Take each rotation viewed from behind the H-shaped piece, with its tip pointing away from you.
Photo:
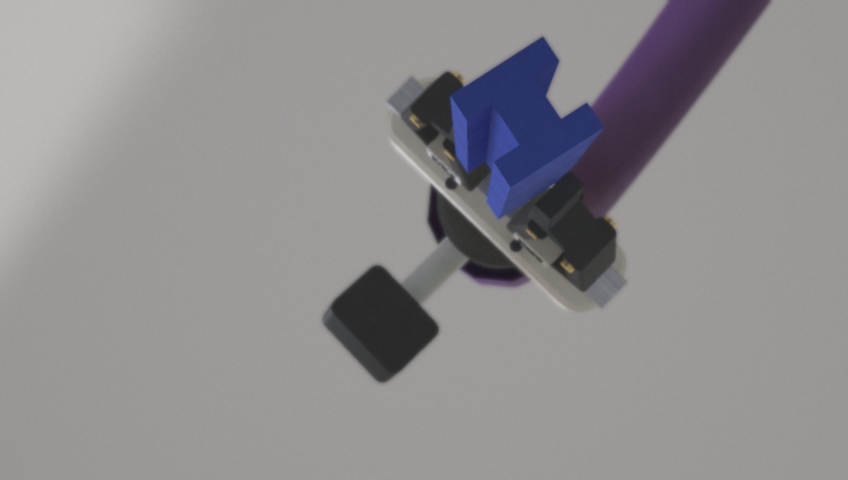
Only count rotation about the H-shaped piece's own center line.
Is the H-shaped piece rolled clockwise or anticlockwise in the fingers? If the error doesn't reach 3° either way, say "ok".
anticlockwise
